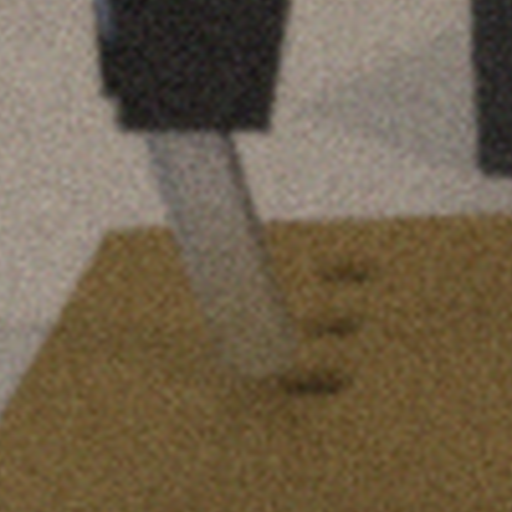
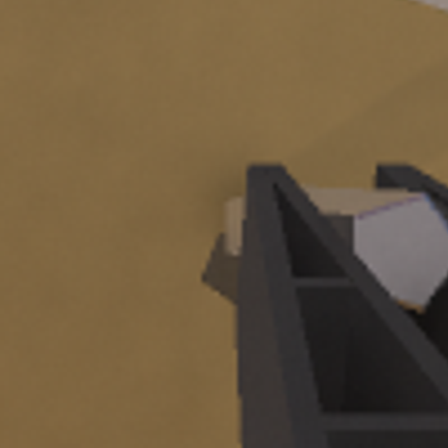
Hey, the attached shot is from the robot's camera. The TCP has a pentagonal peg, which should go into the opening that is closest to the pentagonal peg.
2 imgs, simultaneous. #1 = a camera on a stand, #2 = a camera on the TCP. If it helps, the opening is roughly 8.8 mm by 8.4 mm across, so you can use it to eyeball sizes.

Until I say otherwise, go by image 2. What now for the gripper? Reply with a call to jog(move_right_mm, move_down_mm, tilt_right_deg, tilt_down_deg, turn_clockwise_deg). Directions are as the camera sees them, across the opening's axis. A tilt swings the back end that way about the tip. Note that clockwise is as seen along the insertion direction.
jog(-1.2, 5.1, 4, 13, 18)
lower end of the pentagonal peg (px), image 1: [262, 361]
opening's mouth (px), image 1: [315, 380]
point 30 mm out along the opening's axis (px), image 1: [291, 90]
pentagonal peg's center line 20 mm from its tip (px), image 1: [203, 184]
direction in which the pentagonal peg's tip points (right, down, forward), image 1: [0.27, 0.80, 0.53]
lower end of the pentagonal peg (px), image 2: [261, 226]
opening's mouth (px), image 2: [242, 267]
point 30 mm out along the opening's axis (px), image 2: [323, 360]
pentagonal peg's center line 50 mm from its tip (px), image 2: [390, 249]
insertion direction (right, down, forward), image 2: [-0.04, -0.27, 0.96]
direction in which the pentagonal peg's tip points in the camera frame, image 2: [0.03, -0.05, 1.00]
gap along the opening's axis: 3 mm
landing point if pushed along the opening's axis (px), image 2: [255, 220]
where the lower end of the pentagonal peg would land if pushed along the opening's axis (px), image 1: [264, 384]
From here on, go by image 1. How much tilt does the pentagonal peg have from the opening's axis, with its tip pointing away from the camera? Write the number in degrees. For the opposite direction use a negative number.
6.2
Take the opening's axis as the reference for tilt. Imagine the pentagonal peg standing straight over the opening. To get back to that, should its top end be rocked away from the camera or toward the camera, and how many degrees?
Away from the camera, 6.2 degrees.
